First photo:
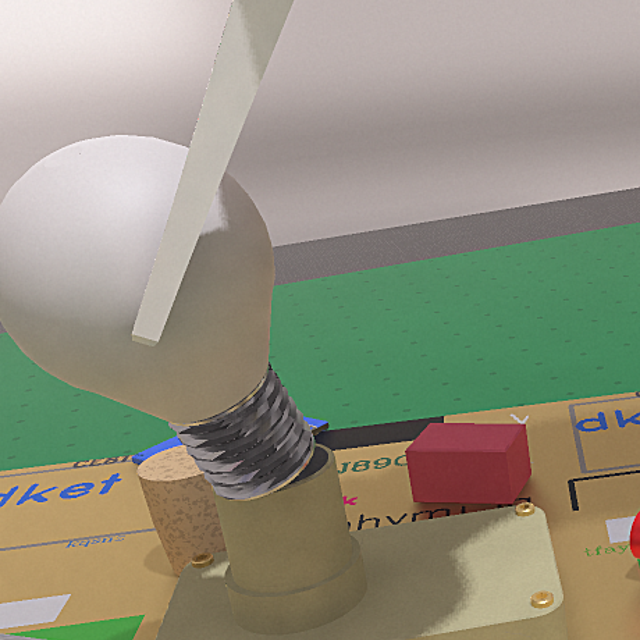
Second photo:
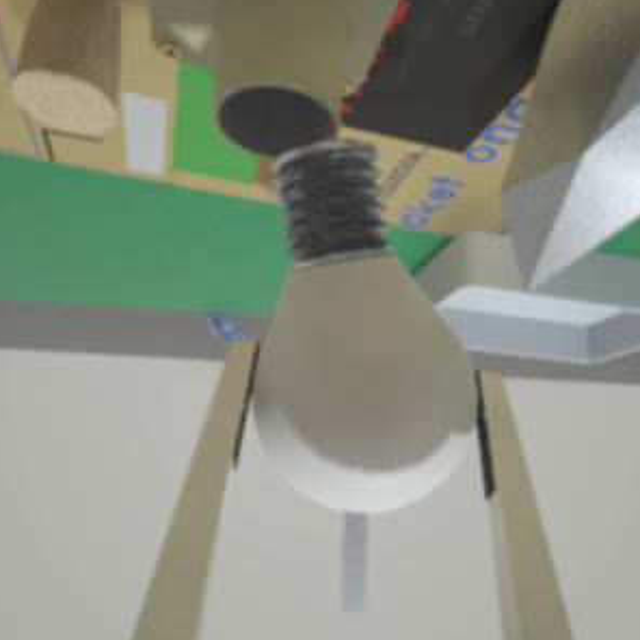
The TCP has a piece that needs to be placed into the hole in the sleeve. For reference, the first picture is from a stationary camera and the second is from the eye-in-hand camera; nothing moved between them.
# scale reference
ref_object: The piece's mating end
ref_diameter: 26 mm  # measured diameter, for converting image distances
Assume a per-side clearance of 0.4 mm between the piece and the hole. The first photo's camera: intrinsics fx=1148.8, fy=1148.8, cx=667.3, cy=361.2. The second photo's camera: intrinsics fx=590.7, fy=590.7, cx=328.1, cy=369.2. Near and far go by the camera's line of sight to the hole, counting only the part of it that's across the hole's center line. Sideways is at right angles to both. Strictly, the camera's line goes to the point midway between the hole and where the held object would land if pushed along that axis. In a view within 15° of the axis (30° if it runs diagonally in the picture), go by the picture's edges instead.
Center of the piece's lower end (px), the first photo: [266, 463]
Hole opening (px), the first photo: [273, 466]
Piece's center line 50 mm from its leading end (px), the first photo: [156, 298]
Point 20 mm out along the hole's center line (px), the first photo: [257, 391]
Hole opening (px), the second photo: [276, 125]
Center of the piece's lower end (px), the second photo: [324, 155]
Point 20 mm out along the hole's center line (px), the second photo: [269, 204]
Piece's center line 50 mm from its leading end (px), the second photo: [358, 365]
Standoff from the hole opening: 6 mm
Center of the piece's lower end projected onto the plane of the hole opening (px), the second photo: [325, 132]
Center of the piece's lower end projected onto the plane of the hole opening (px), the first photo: [271, 485]

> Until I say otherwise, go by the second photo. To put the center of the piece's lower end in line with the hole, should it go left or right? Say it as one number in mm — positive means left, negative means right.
+12

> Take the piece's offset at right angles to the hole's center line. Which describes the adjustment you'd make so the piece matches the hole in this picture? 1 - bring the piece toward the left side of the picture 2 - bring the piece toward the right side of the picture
1

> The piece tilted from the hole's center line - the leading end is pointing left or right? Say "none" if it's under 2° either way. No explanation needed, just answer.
Left

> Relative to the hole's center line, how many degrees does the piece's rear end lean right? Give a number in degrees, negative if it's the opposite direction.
+13.6

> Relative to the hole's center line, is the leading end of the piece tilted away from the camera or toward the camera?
Toward

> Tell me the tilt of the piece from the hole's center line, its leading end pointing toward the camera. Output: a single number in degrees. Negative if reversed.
+16.5

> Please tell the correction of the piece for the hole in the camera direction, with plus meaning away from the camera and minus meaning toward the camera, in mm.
-1 mm

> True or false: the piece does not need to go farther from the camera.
True

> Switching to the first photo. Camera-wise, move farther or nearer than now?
Farther

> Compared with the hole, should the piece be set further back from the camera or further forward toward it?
Further back
